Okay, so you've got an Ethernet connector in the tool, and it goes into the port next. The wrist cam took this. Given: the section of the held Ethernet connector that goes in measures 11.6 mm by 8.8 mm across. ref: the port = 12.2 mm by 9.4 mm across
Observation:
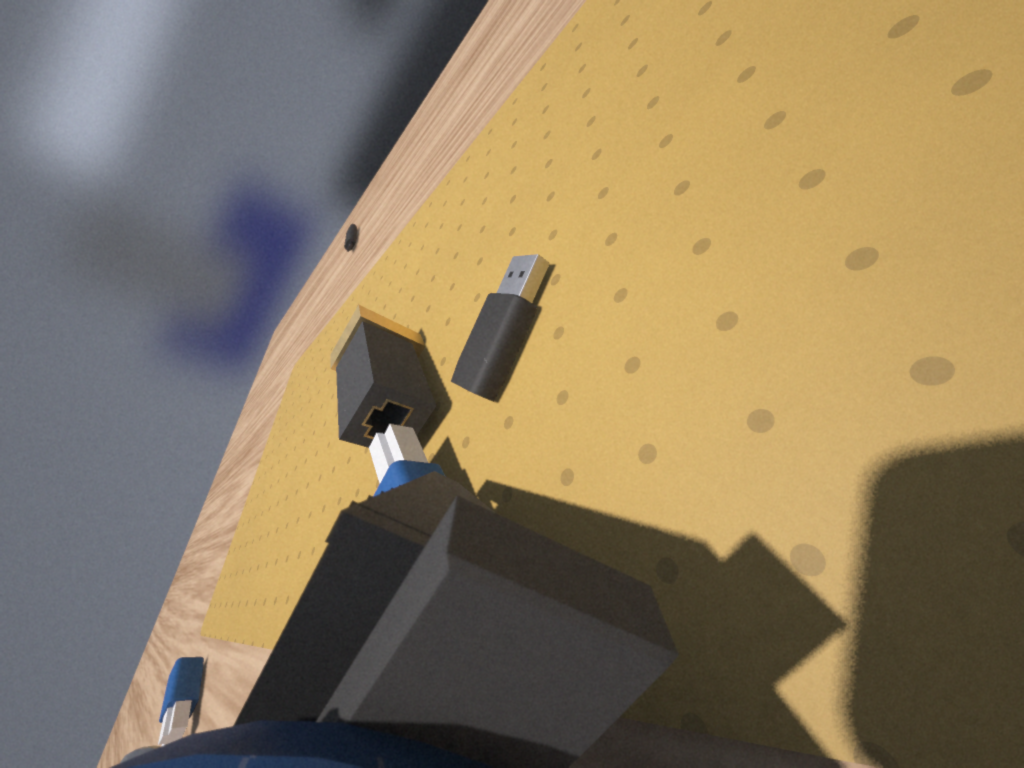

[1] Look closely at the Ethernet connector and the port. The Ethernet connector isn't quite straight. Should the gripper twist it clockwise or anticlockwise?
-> clockwise
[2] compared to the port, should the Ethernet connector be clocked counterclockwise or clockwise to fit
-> clockwise
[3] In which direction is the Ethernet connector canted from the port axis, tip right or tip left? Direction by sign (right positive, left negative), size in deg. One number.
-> -6
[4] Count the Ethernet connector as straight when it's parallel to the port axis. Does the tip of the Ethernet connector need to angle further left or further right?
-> Further right
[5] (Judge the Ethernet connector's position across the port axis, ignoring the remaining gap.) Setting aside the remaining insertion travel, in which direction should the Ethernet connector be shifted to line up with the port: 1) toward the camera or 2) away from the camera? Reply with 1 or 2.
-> 1
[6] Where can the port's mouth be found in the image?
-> (388, 422)
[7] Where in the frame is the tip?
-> (392, 442)
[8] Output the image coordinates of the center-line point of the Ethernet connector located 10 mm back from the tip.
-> (401, 467)
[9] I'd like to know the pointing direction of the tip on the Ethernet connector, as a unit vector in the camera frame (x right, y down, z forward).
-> [-0.45, -0.51, 0.73]
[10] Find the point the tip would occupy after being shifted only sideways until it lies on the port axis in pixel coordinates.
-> (392, 438)
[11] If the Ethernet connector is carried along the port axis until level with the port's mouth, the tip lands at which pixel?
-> (389, 426)
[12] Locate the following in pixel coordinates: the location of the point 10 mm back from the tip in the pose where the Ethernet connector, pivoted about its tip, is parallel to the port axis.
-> (397, 467)
